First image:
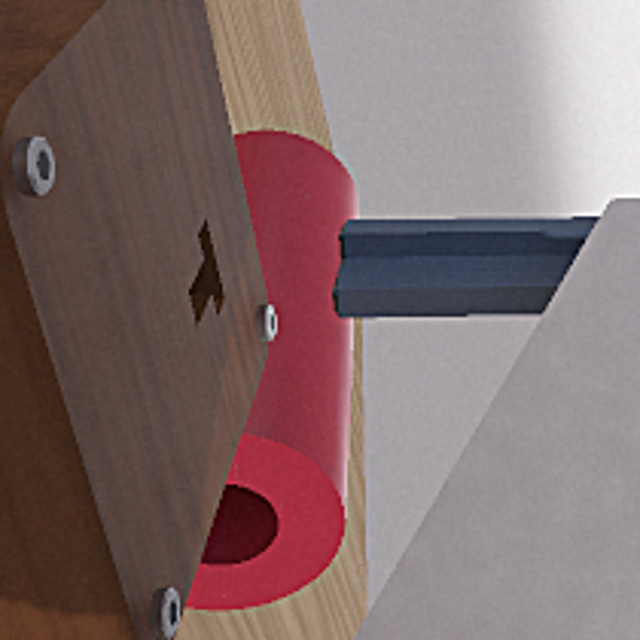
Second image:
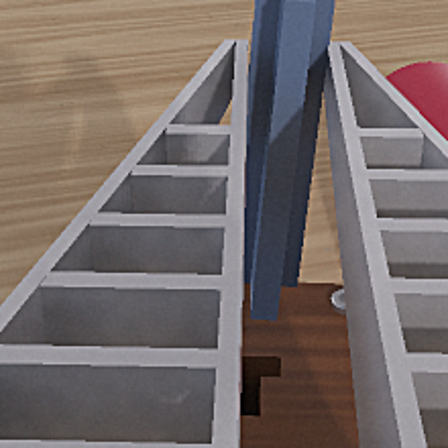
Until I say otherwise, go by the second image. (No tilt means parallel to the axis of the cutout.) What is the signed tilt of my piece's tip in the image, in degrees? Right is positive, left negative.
-4°
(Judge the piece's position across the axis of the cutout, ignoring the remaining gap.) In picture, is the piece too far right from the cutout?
Yes
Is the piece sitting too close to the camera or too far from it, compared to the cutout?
Too far
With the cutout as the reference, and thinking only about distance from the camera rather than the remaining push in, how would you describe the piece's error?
Further from the camera than the target
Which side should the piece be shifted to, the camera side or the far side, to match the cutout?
The camera side, 3 mm.
